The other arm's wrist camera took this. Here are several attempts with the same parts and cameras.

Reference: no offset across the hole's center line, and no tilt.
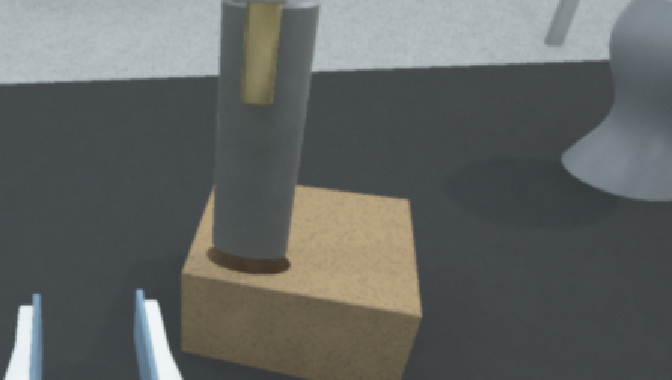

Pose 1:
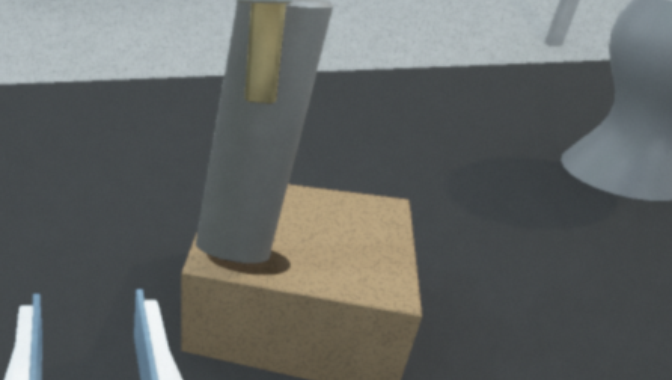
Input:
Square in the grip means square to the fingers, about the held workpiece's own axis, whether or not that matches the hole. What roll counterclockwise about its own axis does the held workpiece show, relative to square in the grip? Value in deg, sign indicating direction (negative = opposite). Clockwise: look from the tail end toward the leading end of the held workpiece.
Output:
7

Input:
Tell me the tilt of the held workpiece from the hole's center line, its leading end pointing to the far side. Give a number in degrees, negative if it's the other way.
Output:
-6

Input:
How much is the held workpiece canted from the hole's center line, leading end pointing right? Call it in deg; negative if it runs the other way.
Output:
-7

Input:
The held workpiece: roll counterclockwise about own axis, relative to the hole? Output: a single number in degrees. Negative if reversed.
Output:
7

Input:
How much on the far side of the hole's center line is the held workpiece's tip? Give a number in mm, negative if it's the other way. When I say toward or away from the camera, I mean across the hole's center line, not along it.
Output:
-2.5

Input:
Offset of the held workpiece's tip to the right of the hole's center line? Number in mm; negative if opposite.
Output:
-6.3

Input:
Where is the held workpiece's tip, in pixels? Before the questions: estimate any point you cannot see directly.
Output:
[231, 252]

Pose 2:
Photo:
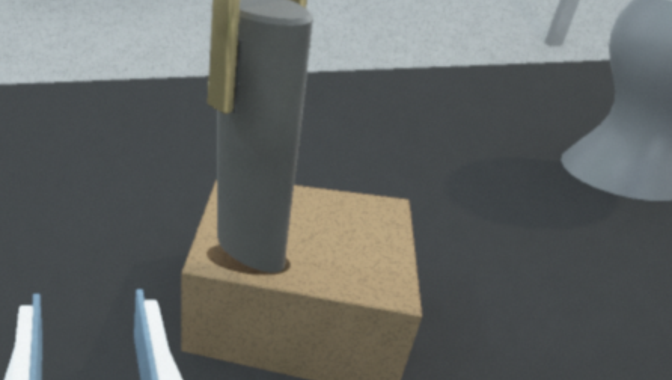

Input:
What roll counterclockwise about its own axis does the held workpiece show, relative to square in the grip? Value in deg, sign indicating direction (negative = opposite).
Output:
18

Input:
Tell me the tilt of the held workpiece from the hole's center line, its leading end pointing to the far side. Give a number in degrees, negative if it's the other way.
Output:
8

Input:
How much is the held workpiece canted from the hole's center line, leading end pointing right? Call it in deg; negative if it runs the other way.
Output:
1

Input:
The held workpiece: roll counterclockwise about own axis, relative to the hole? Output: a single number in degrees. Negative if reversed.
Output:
-27

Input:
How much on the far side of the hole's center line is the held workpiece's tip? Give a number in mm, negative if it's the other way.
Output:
-8.1

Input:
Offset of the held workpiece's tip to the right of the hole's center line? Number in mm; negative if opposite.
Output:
0.6

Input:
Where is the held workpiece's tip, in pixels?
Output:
[249, 252]

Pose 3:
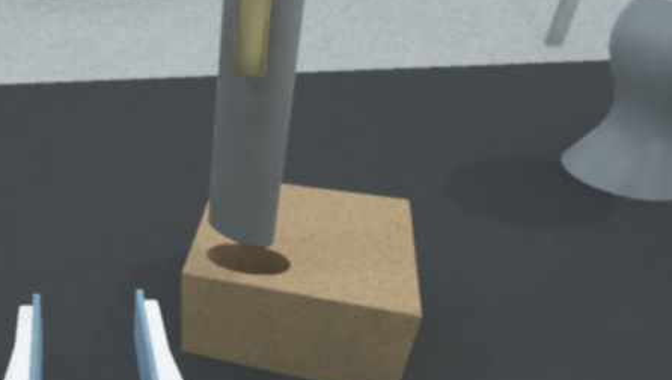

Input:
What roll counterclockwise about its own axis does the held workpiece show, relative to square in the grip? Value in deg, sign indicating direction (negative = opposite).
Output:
-27

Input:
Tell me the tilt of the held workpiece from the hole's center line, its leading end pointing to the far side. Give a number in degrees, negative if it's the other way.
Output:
-8

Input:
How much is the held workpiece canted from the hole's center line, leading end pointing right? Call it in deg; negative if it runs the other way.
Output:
-1

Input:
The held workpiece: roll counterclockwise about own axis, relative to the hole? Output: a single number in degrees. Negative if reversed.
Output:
-27

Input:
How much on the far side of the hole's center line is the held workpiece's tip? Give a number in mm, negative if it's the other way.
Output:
0.1

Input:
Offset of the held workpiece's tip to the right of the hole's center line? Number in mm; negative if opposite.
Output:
-3.9

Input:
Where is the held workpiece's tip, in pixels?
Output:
[239, 233]

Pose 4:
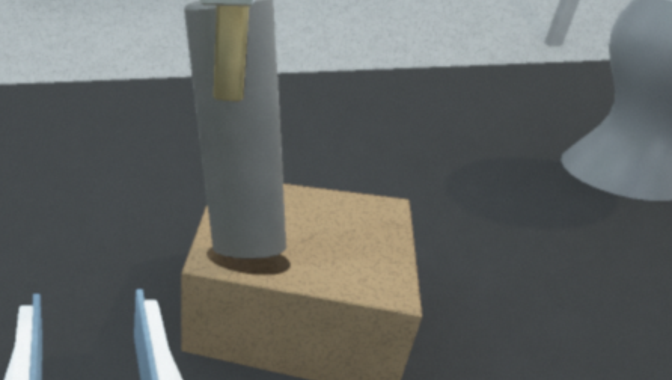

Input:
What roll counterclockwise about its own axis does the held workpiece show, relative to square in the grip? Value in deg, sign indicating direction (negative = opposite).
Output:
4

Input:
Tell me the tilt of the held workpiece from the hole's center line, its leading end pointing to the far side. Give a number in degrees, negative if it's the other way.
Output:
-6

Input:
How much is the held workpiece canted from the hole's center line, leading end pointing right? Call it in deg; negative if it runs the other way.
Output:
8

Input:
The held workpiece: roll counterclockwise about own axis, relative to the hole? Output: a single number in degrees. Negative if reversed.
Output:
4

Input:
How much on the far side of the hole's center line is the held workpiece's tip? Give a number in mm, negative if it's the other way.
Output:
2.1

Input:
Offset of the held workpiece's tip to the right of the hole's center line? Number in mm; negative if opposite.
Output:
0.2

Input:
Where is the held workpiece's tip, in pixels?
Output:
[249, 250]

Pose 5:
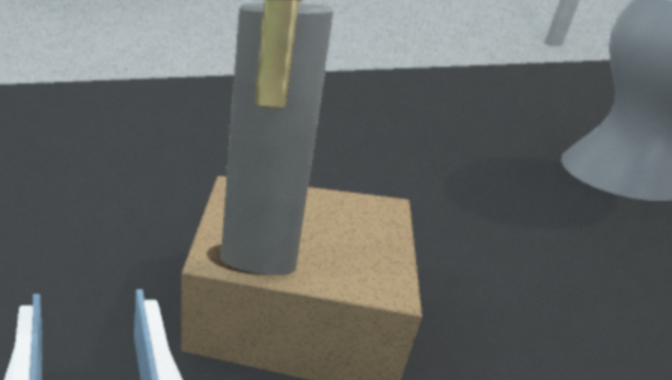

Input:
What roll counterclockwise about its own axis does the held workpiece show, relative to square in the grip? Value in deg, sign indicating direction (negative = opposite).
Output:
0

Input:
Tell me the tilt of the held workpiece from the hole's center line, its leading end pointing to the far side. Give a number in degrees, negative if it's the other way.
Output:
-8

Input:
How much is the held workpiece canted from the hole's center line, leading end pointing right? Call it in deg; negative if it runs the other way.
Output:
-1

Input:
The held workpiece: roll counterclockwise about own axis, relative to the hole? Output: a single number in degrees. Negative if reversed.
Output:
0

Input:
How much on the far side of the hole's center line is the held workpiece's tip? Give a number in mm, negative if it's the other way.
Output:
-4.5

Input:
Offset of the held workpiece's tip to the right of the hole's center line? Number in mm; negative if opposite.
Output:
3.8

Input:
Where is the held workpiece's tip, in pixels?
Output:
[257, 265]

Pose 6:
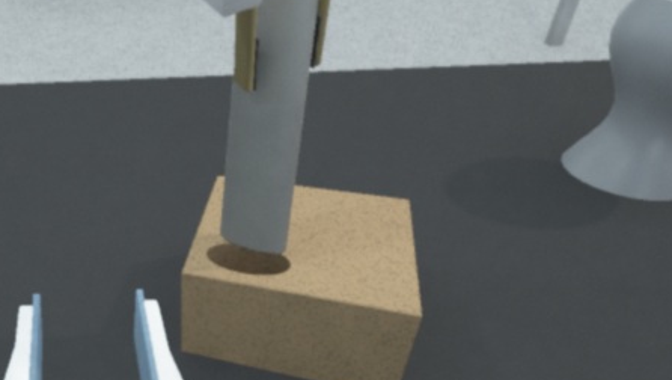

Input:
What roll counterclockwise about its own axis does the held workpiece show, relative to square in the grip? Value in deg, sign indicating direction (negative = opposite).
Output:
31

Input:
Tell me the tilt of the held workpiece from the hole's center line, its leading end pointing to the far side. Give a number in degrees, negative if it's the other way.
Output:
-16

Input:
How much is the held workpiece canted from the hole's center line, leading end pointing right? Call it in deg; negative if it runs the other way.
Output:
-1

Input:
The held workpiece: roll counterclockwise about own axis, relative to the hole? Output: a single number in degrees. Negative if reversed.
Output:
-22

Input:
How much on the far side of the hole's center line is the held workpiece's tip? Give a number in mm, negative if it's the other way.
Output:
6.6

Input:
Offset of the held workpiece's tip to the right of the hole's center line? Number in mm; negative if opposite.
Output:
0.9

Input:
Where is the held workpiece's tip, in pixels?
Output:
[251, 244]

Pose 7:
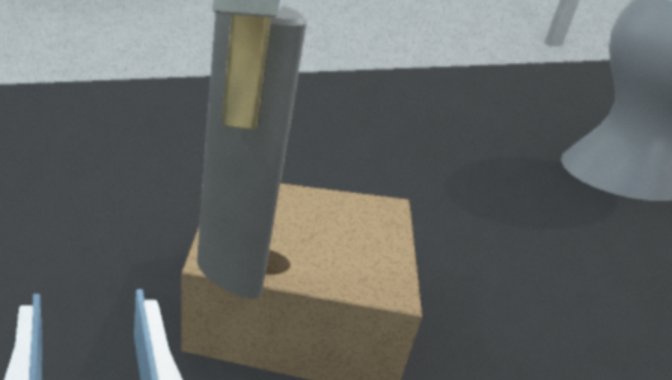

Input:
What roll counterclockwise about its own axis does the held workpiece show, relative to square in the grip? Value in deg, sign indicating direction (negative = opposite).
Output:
-32

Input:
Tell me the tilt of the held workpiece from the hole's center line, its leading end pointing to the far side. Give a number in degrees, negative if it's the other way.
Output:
-1

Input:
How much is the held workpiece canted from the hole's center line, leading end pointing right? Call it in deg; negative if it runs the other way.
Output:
-2

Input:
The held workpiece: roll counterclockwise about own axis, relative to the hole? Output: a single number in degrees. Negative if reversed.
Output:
-32

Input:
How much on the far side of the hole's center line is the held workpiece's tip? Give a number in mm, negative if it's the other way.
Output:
-20.9

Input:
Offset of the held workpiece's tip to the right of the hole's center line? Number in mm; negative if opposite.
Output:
-6.7

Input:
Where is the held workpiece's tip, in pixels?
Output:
[228, 277]
